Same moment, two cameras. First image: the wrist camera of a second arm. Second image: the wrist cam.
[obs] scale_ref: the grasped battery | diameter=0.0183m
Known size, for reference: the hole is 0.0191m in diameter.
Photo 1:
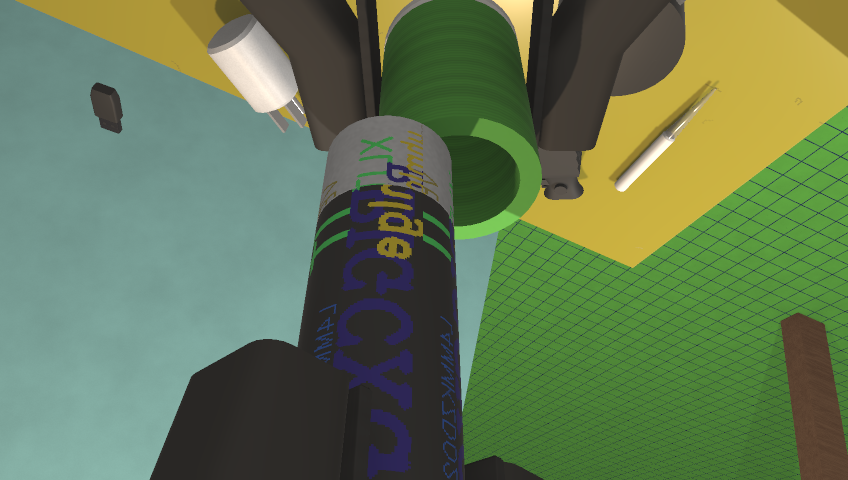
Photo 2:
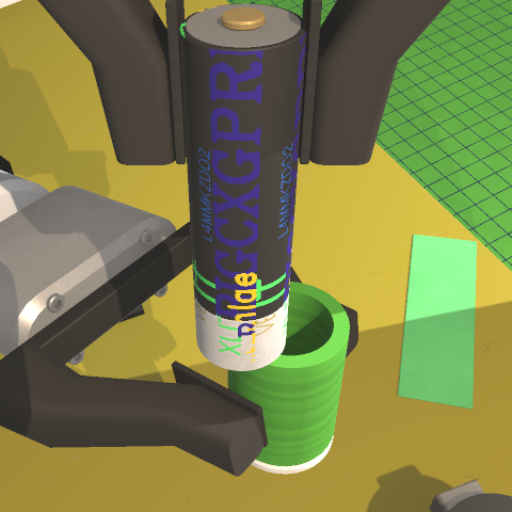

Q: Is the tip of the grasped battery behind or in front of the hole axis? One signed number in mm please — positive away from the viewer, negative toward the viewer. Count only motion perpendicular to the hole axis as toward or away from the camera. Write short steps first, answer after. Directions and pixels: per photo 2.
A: Photo 2: leading end at (241, 338), hole at (288, 321)
Photo 1: leading end at (389, 164), hole at (457, 184)
Let g be the gap along the axis, d the offset away from photo 2's camera, and s the offset to the right in photo 2
s ≈ -9.6 mm
In photo 2 it looks -4.1 mm out along the axis: 0.71 g + 0.71 d + 0.03 s = -4.1
In photo 1 it looks -3.5 mm out along the axis: 0.69 g - 0.39 d + 0.61 s = -3.5
Solving: g = 0.2 mm, d = -5.6 mm
Answer: -5.6
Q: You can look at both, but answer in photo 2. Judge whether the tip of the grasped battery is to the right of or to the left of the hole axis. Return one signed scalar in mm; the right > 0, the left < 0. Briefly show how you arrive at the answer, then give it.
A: Leading end at (241, 338), hole at (288, 321)
Gap along the axis ≈ 0.1 mm
Pushed straight in, it lands at (241, 338)
Its miss has a component of 46.2 px to the left
Scale that way ≈ 4.82 px/mm
Offset = 46.2 / 4.82 = 9.6 mm
Answer: -9.6
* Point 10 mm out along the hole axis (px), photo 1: (460, 232)
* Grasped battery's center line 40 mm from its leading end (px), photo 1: (375, 417)
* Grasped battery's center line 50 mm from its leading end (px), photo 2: (242, 118)
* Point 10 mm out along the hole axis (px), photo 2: (290, 286)
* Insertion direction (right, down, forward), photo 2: [0.03, 0.77, 0.63]
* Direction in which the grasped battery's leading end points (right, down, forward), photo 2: [0.03, 0.77, 0.63]
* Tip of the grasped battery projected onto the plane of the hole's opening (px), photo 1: (389, 163)
